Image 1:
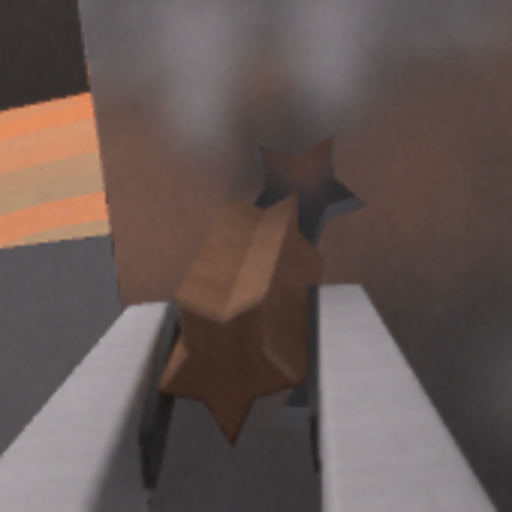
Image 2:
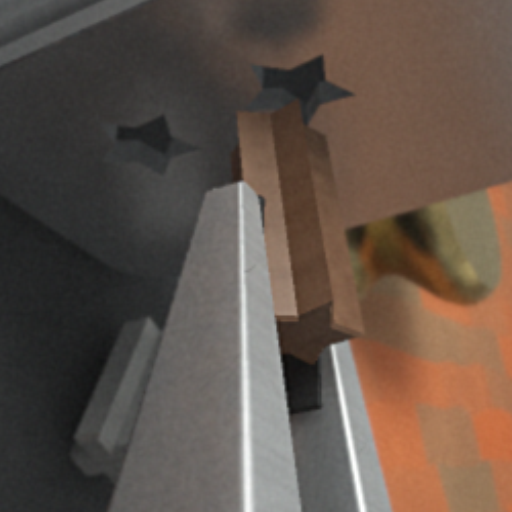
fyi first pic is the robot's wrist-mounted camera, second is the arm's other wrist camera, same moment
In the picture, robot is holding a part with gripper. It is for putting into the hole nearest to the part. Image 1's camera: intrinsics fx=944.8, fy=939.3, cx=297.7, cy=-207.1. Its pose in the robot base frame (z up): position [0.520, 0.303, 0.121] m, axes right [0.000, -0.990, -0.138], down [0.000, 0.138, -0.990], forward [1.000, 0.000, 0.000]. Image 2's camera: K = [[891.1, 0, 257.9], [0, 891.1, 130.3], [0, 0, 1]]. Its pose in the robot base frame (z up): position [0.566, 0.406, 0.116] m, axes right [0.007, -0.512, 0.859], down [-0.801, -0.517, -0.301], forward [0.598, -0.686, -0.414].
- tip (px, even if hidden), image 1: (268, 242)
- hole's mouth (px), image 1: (301, 194)
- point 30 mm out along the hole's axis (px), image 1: (302, 309)
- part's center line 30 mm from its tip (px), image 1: (233, 342)
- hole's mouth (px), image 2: (296, 90)
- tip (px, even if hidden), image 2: (274, 131)
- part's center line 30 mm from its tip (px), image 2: (298, 303)
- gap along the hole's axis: 10 mm
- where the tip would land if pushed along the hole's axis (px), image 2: (274, 77)
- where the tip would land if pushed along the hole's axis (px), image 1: (270, 207)
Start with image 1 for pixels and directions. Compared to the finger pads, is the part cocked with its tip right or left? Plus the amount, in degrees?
right, 4 degrees
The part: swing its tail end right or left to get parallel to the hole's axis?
right
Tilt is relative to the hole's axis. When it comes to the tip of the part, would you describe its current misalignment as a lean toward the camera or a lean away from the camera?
Away
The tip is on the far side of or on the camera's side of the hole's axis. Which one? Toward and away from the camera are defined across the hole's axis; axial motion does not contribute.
far side
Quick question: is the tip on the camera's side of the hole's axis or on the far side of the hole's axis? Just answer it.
far side
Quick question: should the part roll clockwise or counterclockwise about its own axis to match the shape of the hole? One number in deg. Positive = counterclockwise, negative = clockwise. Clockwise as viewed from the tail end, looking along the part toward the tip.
2
